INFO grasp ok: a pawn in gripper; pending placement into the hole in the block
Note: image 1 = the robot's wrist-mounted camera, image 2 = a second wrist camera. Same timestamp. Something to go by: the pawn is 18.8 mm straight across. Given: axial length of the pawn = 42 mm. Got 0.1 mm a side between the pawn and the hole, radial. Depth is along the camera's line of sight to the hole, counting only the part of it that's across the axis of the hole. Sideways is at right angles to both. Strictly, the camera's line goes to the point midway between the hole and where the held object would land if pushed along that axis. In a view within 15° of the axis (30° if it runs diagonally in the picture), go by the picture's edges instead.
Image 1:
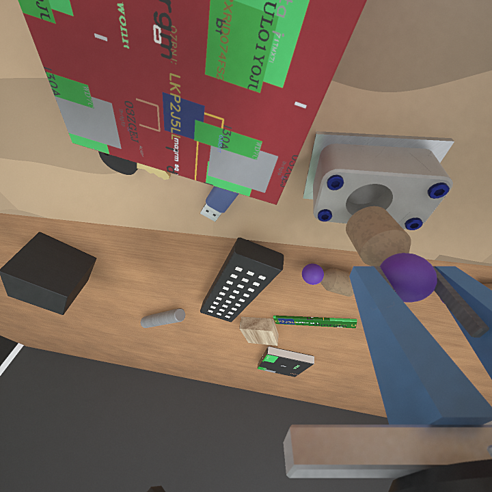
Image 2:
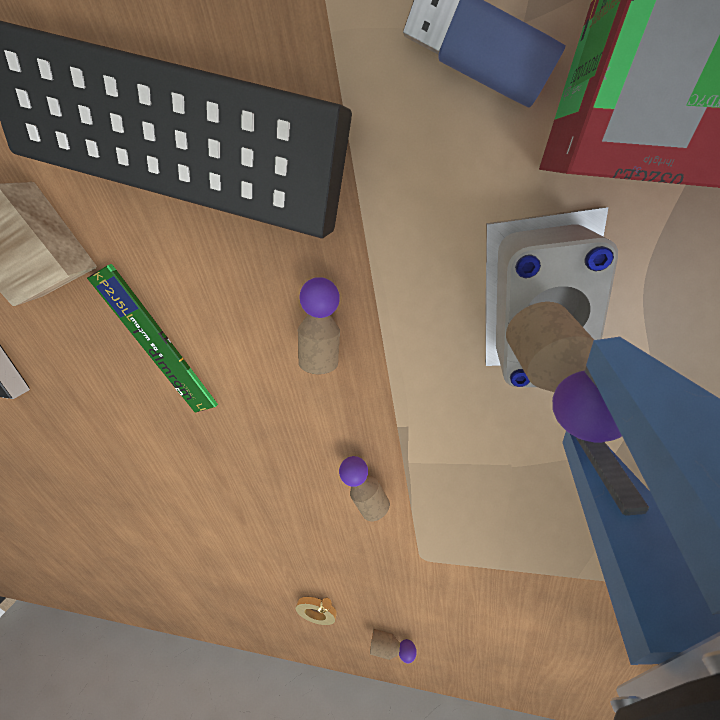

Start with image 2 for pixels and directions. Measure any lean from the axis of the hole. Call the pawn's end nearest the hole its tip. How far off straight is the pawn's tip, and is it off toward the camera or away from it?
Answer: 14°, toward the camera
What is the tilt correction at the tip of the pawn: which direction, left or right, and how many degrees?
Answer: Right, 4°
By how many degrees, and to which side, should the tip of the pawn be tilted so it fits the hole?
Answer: 4° to the right
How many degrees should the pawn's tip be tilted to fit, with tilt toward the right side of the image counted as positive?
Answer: 4°
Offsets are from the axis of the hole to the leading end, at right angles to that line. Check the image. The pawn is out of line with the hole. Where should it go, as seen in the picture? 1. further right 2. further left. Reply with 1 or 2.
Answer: 1
